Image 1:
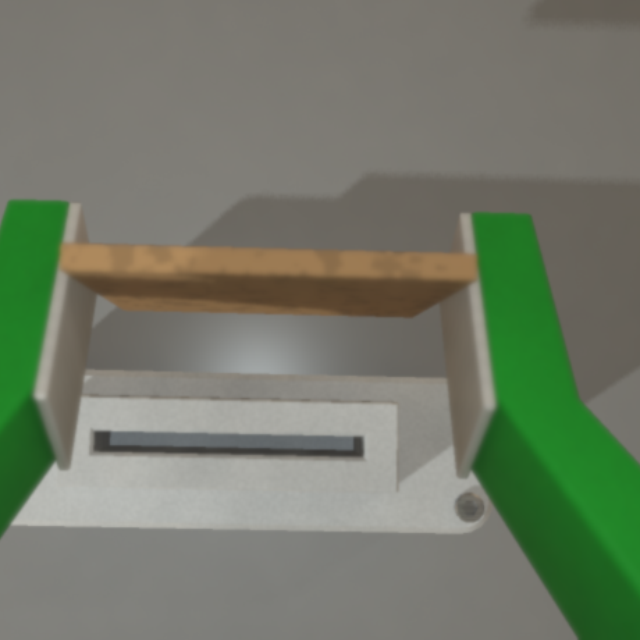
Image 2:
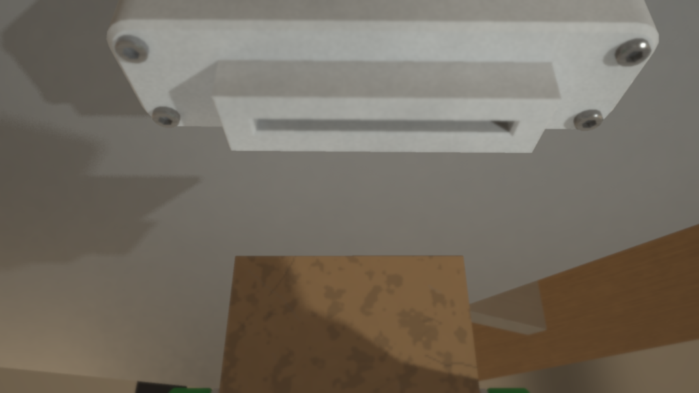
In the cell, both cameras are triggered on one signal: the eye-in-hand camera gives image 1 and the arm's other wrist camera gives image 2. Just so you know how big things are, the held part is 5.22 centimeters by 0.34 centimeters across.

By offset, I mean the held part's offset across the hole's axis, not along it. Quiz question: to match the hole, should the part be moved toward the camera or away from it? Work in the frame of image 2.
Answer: Toward it

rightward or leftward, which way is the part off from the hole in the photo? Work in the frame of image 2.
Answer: leftward

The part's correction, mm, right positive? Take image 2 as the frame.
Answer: 8 mm
